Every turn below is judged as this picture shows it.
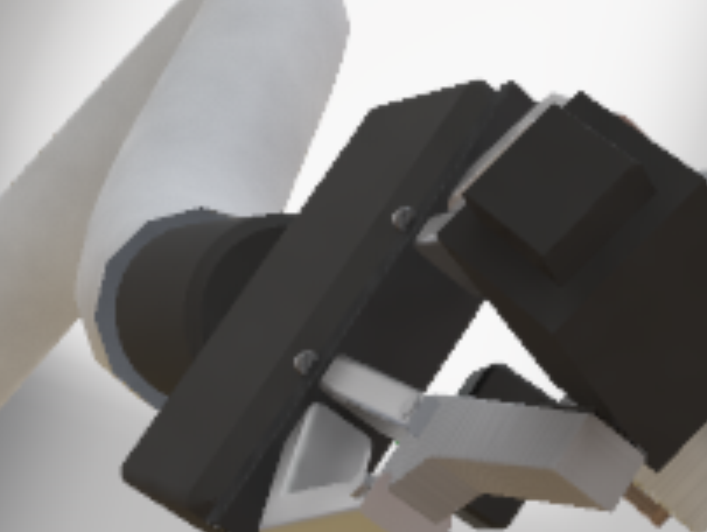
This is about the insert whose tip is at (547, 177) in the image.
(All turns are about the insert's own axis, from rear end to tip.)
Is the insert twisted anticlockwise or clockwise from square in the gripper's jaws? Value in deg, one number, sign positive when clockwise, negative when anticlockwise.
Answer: 14

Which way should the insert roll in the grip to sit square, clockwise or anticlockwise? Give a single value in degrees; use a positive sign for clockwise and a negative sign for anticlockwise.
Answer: -14
